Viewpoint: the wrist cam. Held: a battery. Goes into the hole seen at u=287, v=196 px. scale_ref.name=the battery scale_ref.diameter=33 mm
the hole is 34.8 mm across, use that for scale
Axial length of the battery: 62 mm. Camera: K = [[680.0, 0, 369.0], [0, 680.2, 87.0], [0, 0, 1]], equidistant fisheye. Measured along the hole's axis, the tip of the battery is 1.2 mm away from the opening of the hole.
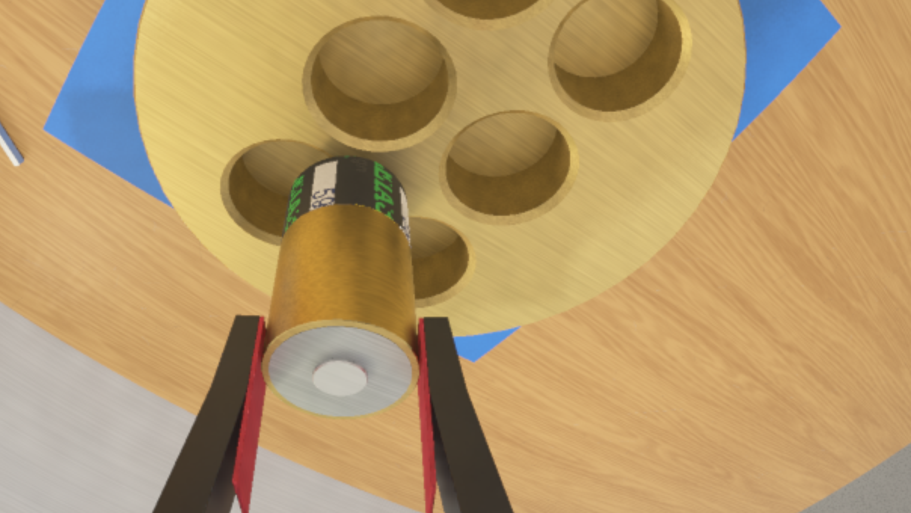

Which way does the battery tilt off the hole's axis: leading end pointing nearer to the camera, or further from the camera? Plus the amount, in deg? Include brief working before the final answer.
Leading end at (347, 205)
50 mm back along its center line: (341, 337)
If it were straight, that would be at (334, 345)
The difference has a component of 9.0 px nearer to the camera
At about 2.82 px/mm, that's 9.0 / 2.82 = 3.2 mm
Its rear end leans asin(3.2 / 50) = 4° that way, so its leading end points further from the camera
Answer: further, 4°
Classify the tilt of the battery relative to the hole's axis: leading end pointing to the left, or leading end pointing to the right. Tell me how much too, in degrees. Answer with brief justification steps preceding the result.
Leading end at (347, 205)
50 mm back along its center line: (341, 337)
If it were straight, that would be at (334, 345)
The difference has a component of 5.8 px to the right
At about 4.54 px/mm, that's 5.8 / 4.54 = 1.3 mm
Its rear end leans asin(1.3 / 50) = 1° that way, so its leading end points to the left
Answer: left, 1°
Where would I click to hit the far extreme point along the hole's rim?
(282, 241)
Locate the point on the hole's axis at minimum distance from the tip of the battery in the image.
(287, 199)
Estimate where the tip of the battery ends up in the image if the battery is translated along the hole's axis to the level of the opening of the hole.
(347, 202)
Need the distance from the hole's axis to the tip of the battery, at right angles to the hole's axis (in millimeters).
16.9 mm
